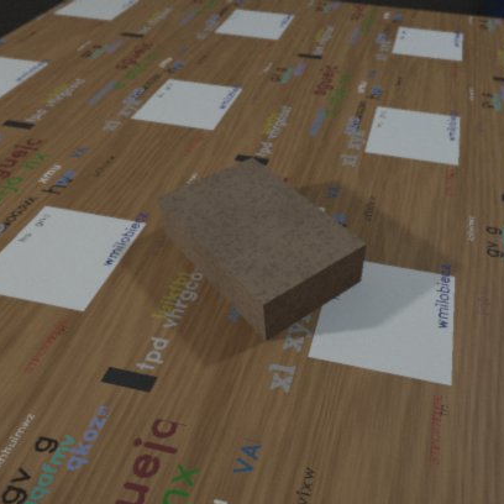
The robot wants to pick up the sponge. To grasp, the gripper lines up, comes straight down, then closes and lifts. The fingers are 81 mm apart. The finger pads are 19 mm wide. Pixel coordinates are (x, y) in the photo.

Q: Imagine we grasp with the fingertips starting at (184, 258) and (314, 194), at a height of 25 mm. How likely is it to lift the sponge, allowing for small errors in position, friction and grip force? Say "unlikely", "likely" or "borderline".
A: borderline
